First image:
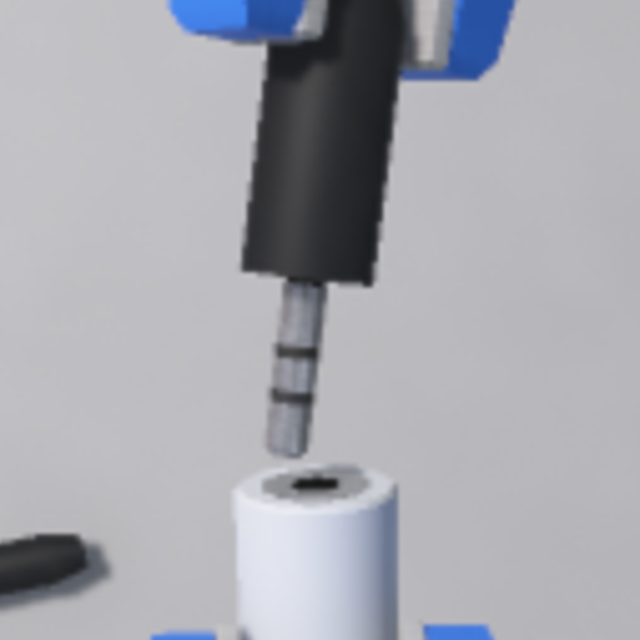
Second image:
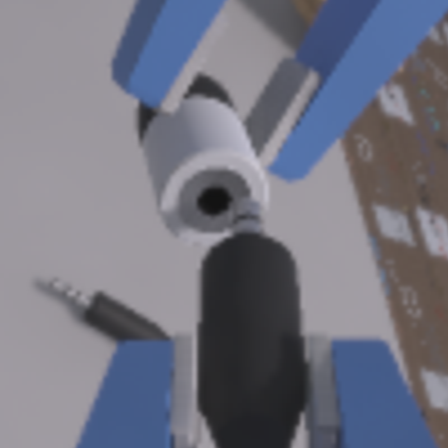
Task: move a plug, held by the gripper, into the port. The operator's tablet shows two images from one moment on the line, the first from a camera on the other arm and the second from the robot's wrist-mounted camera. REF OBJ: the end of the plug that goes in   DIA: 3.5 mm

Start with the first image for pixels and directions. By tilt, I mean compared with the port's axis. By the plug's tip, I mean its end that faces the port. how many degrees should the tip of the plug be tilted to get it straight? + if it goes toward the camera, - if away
-6°
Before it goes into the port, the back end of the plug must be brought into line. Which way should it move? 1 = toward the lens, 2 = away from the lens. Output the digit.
1
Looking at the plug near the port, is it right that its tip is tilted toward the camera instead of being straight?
Yes
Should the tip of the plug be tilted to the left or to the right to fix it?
The tip should be tilted to the right.
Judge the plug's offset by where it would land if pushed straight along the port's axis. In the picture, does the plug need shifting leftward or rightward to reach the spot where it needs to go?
It needs shifting rightward.
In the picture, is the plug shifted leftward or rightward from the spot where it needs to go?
It's shifted leftward.
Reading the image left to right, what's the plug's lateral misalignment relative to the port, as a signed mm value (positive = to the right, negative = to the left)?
-2.4 mm
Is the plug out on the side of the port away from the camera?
No
